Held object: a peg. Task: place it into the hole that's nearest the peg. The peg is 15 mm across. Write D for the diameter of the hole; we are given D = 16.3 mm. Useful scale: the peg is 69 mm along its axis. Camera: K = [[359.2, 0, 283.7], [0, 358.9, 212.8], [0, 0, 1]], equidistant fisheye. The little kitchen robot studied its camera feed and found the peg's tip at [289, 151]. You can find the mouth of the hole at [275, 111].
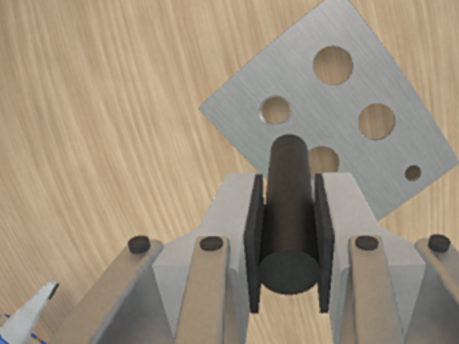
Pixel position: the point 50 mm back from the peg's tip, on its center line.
[289, 225]

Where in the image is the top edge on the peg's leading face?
[289, 134]

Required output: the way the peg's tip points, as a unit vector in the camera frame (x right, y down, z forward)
[0.01, -0.56, 0.83]

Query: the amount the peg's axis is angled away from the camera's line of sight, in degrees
24°

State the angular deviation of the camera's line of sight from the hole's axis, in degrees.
13°

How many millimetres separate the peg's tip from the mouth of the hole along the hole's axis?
Hard to tell when looking along the axis: about 48 to 70 mm. A side view would help.

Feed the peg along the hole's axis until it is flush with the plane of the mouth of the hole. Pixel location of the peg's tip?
[288, 114]

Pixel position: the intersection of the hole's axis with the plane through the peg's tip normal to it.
[270, 147]

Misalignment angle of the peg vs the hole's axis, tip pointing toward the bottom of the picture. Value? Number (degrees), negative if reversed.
-6

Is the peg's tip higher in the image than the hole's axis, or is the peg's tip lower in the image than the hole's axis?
lower

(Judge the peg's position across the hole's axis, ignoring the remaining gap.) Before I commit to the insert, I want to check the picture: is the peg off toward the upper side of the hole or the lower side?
It's off toward the lower side in the picture.
